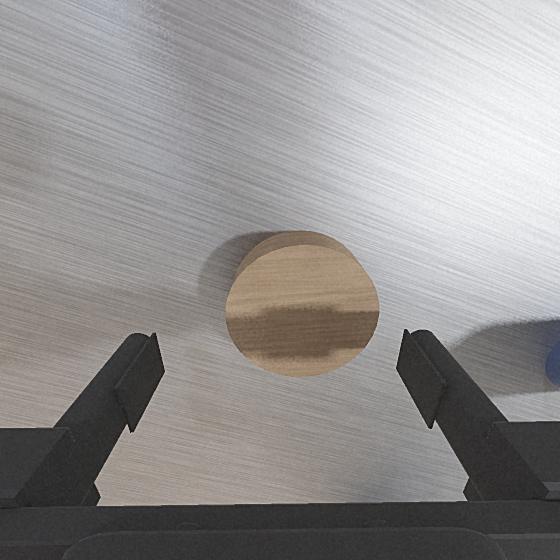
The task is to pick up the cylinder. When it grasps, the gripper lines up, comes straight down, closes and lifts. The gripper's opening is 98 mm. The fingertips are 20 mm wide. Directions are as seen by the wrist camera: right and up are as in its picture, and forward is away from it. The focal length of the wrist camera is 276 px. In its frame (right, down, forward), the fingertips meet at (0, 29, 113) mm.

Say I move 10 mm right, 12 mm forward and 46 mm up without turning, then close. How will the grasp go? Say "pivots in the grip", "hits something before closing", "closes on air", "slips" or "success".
slips

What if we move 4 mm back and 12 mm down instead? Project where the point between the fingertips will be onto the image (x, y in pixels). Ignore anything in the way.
(280, 383)

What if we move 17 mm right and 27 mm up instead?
(321, 284)

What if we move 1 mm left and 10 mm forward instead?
(278, 344)

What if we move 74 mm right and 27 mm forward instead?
(426, 337)

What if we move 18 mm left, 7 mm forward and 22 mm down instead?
(240, 397)
